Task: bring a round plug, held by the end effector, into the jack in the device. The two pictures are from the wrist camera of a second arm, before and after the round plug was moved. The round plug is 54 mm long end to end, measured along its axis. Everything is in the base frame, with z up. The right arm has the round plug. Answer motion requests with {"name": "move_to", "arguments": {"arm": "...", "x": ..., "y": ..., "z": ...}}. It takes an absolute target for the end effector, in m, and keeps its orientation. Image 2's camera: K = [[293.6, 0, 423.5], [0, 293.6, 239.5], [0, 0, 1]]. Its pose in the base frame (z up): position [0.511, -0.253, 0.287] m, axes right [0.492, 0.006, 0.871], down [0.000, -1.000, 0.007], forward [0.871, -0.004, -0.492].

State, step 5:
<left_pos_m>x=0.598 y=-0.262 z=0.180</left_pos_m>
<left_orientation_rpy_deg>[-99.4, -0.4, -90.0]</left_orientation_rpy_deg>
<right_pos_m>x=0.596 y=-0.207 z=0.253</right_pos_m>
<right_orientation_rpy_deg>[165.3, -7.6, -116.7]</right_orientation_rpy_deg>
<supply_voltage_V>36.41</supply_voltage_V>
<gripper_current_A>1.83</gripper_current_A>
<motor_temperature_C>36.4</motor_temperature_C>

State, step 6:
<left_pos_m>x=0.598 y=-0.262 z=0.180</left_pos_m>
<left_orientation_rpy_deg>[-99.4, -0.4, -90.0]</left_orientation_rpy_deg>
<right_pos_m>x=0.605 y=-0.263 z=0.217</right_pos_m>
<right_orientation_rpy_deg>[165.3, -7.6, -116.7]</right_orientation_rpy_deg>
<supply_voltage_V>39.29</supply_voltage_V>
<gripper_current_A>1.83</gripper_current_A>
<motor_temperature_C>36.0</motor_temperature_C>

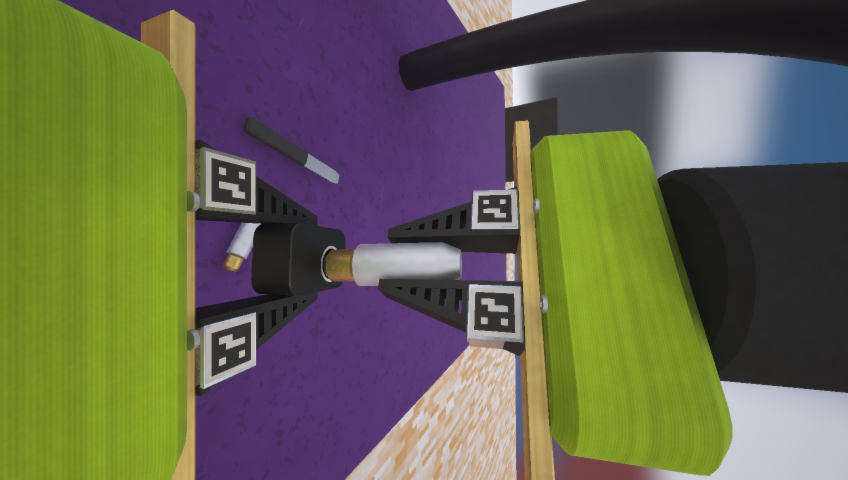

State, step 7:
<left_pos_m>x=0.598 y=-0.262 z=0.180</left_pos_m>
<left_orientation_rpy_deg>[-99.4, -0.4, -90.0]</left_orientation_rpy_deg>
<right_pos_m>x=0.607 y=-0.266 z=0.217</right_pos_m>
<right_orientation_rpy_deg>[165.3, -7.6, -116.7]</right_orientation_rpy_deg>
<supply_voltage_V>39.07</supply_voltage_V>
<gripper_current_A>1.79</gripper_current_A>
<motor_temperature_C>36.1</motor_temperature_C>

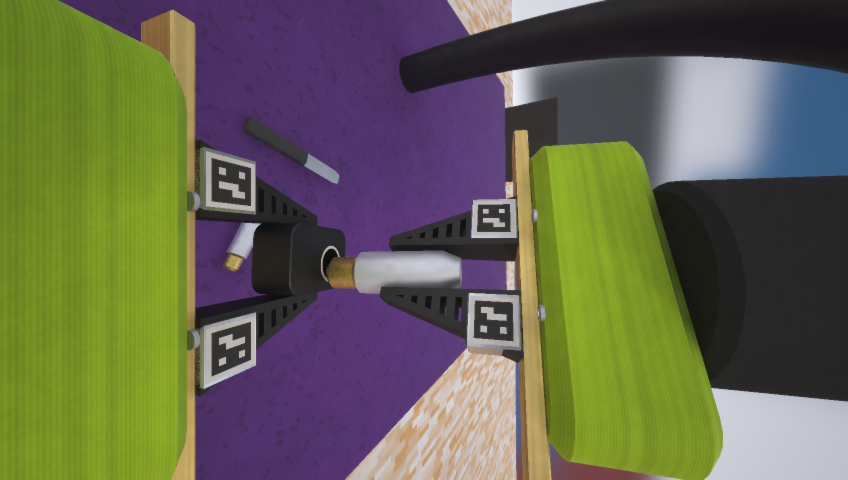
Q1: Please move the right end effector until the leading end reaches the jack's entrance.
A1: {"name": "move_to", "arguments": {"arm": "right", "x": 0.610, "y": -0.263, "z": 0.213}}

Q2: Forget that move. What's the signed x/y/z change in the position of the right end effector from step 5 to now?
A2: x=0.011 y=-0.059 z=-0.036
